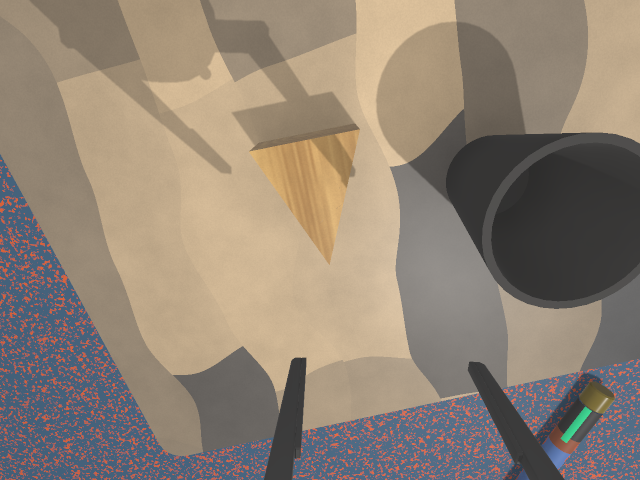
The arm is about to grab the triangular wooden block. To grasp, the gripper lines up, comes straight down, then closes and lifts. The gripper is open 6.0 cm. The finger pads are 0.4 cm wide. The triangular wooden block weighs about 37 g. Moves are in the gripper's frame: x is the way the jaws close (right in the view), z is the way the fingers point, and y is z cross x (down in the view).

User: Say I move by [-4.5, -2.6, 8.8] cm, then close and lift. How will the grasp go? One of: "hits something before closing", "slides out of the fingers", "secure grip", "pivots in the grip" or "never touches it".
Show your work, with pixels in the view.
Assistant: Open fingertips: [231, 218] and [340, 221]
Their height above the table: 2.0 cm
Way in: clear.
The fingers overlap it by 1.3 cm from their tips.
Width at the pads: 1.6 cm
Once gripped, the pads press on it about 20° from head-on.
Weight: about 37 g
Center of mass: [313, 178], 2.3 cm horizontally from the middle of where it's gripped
The pads can hold that.
Answer: secure grip

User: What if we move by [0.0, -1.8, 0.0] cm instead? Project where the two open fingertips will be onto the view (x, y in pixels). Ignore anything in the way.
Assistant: [307, 319] and [475, 323]

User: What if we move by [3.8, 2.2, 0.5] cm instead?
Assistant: [399, 401] and [549, 405]
